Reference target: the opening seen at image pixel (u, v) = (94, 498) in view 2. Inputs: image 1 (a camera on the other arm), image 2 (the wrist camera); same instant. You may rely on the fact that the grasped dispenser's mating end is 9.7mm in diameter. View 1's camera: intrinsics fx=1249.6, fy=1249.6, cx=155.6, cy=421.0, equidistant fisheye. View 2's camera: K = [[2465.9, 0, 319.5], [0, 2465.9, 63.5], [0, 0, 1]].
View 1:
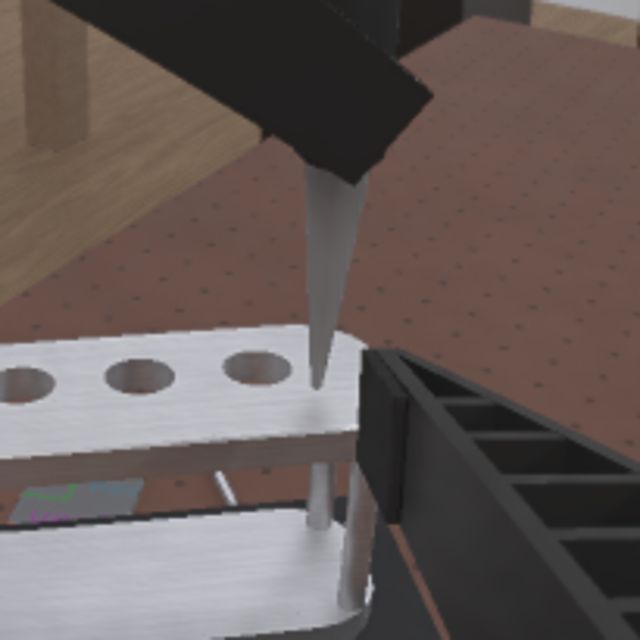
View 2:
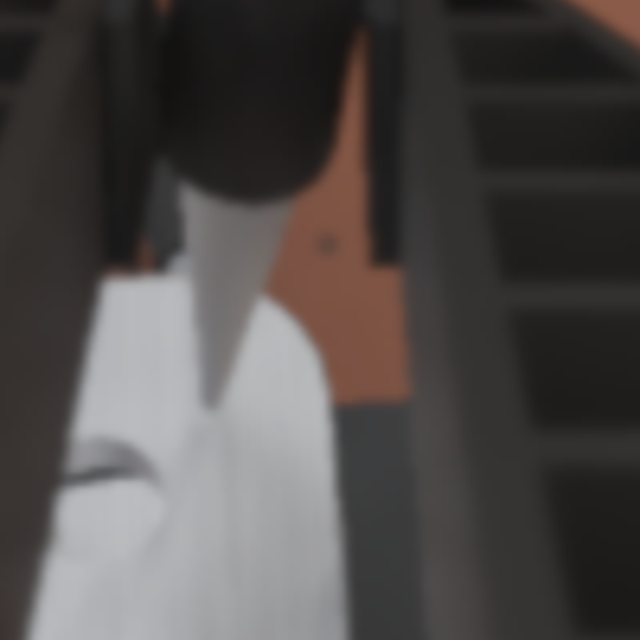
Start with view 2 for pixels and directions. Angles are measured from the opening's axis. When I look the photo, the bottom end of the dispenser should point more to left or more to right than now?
right
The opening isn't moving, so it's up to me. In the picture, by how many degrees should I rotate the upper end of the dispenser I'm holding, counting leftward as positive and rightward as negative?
6°
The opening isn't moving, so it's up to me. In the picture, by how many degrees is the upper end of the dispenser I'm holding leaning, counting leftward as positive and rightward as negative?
-6°
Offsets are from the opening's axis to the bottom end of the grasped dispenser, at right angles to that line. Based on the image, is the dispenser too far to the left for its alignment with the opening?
No
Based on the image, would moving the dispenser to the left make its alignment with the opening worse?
No
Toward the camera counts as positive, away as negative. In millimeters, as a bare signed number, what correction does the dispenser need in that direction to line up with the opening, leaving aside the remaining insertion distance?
6.5
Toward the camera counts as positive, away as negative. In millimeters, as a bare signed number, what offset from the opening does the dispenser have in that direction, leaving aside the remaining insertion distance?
-6.5
